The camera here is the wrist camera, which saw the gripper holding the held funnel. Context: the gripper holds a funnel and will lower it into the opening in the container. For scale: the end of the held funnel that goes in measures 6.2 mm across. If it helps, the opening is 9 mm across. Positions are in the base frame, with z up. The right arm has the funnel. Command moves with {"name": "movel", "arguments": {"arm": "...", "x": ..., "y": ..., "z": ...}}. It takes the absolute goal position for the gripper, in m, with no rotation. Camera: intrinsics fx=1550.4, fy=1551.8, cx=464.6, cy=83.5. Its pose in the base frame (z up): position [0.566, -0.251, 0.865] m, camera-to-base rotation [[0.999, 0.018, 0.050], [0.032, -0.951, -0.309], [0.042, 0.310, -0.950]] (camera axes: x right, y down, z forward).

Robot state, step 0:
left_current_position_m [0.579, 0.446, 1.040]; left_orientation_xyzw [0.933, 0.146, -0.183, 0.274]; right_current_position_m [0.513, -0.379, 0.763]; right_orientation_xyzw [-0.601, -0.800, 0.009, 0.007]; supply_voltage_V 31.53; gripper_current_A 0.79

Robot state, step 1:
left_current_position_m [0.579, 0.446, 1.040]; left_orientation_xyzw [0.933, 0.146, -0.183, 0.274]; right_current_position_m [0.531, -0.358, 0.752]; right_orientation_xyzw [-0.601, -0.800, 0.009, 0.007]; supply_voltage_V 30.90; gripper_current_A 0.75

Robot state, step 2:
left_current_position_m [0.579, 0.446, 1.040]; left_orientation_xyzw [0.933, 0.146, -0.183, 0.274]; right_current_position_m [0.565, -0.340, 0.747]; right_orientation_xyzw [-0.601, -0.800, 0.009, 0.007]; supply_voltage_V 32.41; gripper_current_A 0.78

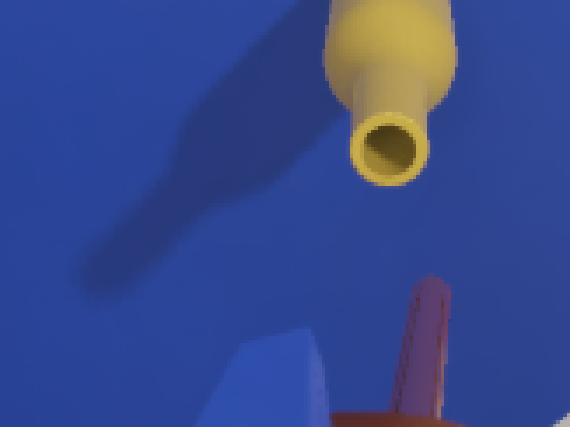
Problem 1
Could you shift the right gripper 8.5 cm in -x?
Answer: {"name": "movel", "arguments": {"arm": "right", "x": 0.480, "y": -0.340, "z": 0.747}}
